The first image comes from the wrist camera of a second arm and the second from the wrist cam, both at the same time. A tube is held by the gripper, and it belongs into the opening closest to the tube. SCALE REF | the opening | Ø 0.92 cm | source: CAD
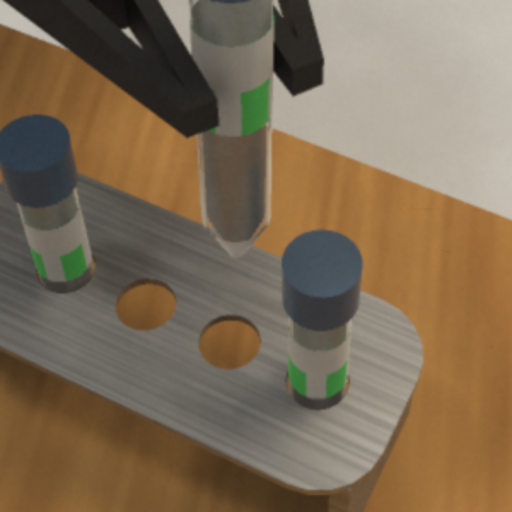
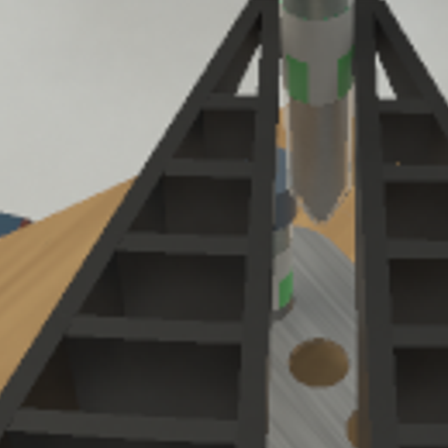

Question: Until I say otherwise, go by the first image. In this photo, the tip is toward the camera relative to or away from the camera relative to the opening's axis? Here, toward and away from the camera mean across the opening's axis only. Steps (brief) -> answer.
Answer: The first image: tip at [237, 250], opening at [229, 341]
The second image: tip at [320, 220], opening at [318, 362]
Let g be the gap along the axis, d the offset away from the first image's camera, and s the offset to the right in the first image
s ≈ 1.8 mm
In the first image it looks 11.2 mm out along the axis: 0.5 g + 0.86 d - 0.01 s = 11.2
In the second image it looks 19.3 mm out along the axis: 0.56 g - 0.77 d + 0.3 s = 19.3
Solving: g = 28.6 mm, d = -3.6 mm
Answer: toward
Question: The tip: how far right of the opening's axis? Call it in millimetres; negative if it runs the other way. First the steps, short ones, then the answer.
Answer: Tip at [237, 250], opening at [229, 341]
Gap along the axis ≈ 28.4 mm
Pushed straight in, it lands at [243, 362]
Its miss has a component of 12.7 px right
Scale that way ≈ 6.85 px/mm
Offset = 12.7 / 6.85 = 1.9 mm
Answer: 1.9
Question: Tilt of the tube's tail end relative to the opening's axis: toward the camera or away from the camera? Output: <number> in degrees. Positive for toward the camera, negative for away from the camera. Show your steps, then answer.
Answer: If it were straight, the tube would be seen about 35° from end-on
It's seen about 36° from end-on
Its tail end leans 36 - 35 = 1° away from the camera, so its tip points toward the camera
Answer: -1
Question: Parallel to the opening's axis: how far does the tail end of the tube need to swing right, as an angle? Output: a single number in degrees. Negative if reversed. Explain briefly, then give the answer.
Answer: Tip at [237, 250]
30 mm back along its center line: [233, 85]
If it were straight, that would be at [227, 89]
The difference has a component of 6.5 px right
At about 9.4 px/mm, that's 6.5 / 9.4 = 0.7 mm
Its tail end leans asin(0.7 / 30) = 1° that way, so its tip points left
Answer: -1
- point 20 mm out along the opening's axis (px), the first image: [223, 265]
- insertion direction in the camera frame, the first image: [-0.01, 0.65, 0.76]
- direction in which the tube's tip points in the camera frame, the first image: [-0.03, 0.67, 0.75]
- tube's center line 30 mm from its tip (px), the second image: [317, 58]
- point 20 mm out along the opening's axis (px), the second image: [321, 282]
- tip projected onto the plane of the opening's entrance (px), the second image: [316, 340]
